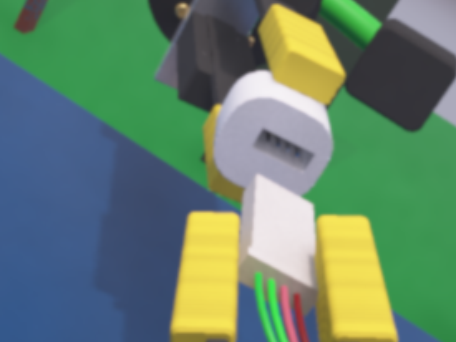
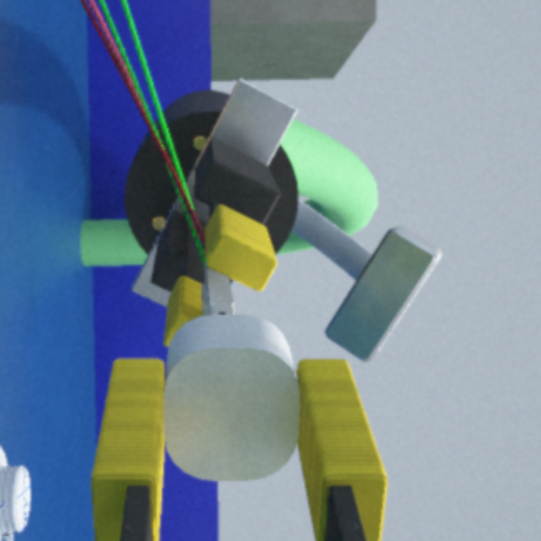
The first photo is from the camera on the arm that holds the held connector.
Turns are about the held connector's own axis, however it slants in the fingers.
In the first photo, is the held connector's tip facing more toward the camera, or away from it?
away

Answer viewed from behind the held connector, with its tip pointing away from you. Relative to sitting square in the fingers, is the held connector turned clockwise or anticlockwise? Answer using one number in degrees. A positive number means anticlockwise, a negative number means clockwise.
-29.7

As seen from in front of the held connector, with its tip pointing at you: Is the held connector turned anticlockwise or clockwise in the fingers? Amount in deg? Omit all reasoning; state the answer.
anticlockwise, 29.7°
